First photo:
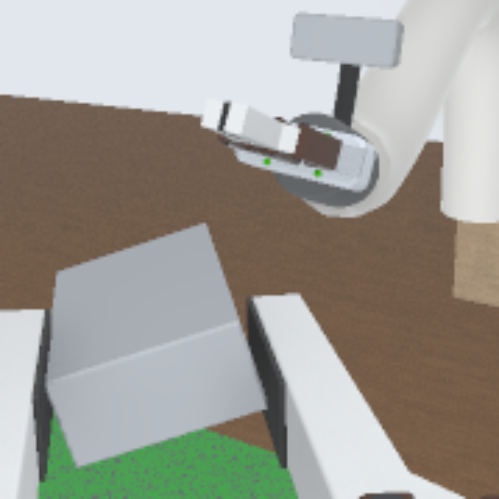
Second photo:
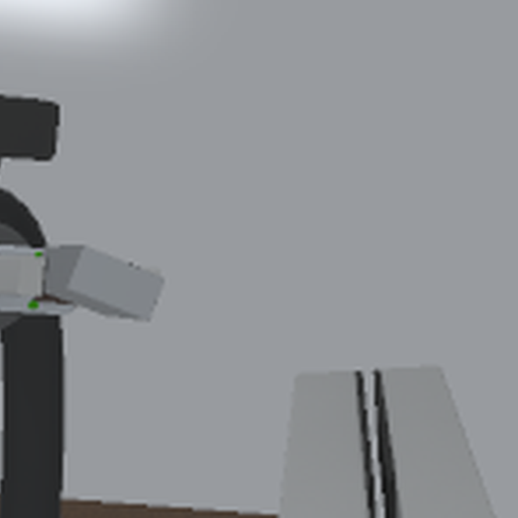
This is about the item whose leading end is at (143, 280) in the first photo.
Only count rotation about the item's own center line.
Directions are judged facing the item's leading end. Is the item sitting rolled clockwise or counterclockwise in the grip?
clockwise
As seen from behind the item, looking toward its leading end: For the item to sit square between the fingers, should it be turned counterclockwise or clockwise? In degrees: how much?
clockwise, 16°
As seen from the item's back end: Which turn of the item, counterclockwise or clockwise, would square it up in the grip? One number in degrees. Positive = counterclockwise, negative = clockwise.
-16
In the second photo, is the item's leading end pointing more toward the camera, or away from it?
toward
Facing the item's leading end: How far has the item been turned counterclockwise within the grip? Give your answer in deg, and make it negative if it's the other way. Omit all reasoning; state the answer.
-16
